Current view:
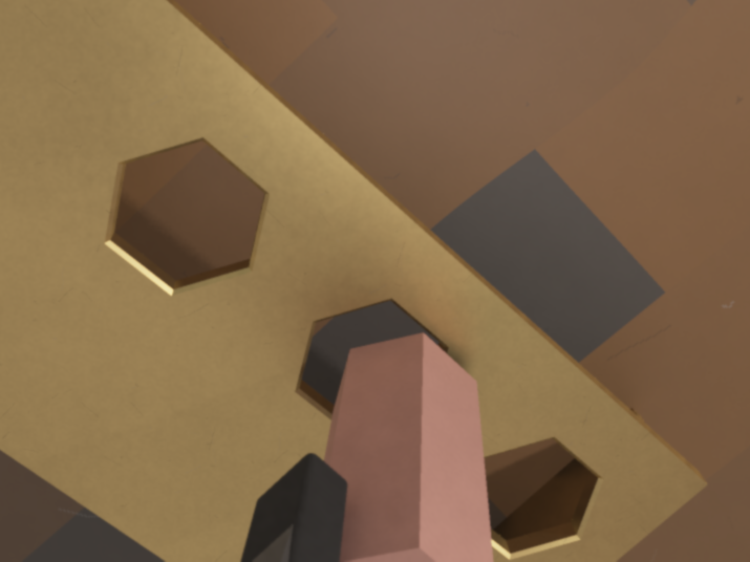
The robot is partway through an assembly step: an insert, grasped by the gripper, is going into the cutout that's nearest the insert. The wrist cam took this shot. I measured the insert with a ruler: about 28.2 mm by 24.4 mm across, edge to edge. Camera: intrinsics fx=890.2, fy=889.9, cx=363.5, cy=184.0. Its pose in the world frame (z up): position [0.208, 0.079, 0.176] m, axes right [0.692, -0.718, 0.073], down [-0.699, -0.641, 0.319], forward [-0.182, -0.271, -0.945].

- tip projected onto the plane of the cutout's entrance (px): [402, 391]
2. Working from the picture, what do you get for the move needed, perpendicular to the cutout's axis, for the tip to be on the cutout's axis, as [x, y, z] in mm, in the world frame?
[-0.6, 7.7, 0.0]
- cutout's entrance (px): [371, 369]
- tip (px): [403, 396]
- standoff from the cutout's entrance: 2.1 mm
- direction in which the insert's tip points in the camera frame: [0.07, -0.31, 0.95]
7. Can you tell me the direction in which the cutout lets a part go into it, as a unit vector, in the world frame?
[0.00, 0.00, -1.00]
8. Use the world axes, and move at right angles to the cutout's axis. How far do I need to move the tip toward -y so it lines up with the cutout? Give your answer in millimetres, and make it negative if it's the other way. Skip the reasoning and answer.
-7.7
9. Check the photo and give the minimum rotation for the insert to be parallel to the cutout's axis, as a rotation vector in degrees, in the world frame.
[6, 5, 0]
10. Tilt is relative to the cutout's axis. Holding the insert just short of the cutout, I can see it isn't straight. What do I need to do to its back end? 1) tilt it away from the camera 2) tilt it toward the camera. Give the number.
1
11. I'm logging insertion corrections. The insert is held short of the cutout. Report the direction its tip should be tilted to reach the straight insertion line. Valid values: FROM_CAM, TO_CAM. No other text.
TO_CAM
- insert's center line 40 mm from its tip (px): [396, 543]
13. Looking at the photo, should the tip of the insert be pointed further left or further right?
It should be pointed further left.
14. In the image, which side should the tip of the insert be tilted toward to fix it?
Left
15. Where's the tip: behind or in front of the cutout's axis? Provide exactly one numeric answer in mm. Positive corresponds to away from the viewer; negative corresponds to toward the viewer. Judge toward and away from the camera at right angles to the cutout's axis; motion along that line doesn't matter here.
5.9
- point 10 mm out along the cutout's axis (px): [376, 398]
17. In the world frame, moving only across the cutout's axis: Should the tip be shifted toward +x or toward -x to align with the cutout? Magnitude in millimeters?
-x, 0.6 mm
